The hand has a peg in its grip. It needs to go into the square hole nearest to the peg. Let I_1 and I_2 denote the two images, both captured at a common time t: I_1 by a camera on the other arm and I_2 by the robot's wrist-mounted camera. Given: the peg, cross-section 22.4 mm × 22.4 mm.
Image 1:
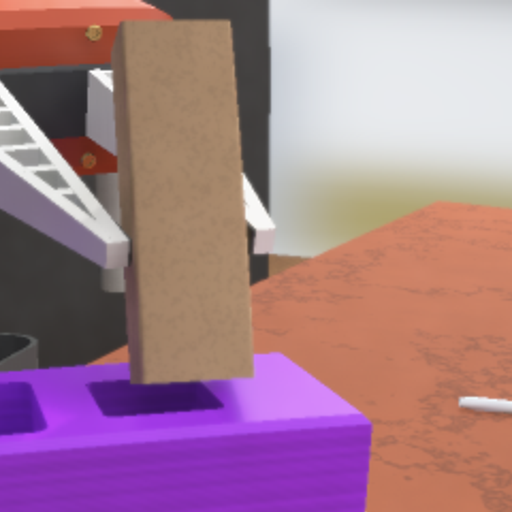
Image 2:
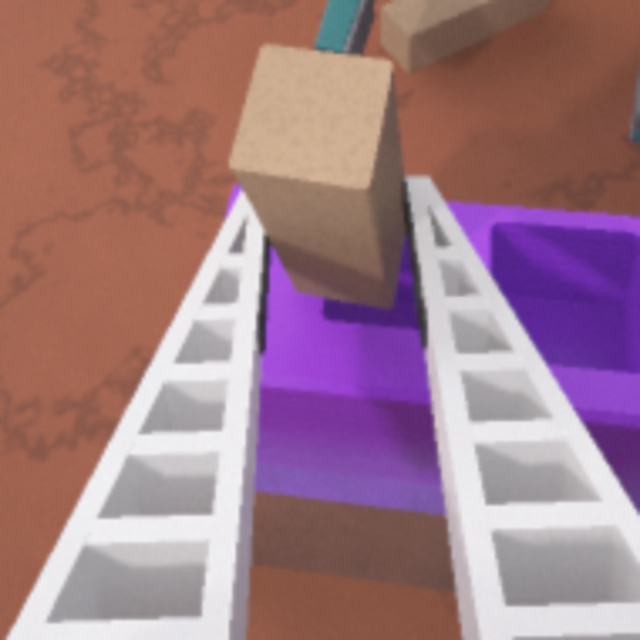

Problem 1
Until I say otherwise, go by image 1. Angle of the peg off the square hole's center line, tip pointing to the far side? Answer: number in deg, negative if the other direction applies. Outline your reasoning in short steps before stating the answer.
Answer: If it were straight, the peg would be seen about 73° from end-on
It's seen about 89° from end-on
Its back end leans 89 - 73 = 16° to the far side, so its tip points to the near side
So: -16

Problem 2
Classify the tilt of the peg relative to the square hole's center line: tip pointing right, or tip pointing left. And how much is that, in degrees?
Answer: Right, 3°

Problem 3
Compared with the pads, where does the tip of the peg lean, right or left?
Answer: Left

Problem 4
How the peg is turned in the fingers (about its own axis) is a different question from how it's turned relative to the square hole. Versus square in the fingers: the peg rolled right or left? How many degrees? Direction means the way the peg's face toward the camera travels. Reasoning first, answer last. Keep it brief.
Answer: Across its tip, its midline runs from [135, 383] to [243, 378]
Square in the fingers, that would run from [138, 383] to [239, 378]
So it's rolled about 13° left
So: Left, 13°
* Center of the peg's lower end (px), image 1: [190, 380]
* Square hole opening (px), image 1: [152, 394]
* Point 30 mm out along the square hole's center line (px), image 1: [151, 251]
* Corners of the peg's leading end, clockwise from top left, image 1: [129, 383], [231, 378], [256, 378], [142, 383]
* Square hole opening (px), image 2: [382, 275]
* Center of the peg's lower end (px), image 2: [352, 251]
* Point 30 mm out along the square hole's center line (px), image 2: [380, 195]
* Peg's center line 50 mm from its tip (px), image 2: [328, 168]
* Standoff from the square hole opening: 3.5 mm
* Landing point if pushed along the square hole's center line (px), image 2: [352, 260]
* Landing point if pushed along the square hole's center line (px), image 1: [189, 396]

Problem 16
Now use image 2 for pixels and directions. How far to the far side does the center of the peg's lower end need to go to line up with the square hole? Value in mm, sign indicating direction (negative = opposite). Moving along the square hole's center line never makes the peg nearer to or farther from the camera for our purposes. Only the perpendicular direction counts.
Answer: -4.3

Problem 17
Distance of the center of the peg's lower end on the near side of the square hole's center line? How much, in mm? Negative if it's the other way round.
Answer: -4.3

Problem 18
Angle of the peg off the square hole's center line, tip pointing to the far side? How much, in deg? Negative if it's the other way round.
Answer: 16

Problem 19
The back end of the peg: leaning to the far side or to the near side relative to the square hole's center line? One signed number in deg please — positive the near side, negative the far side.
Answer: 16
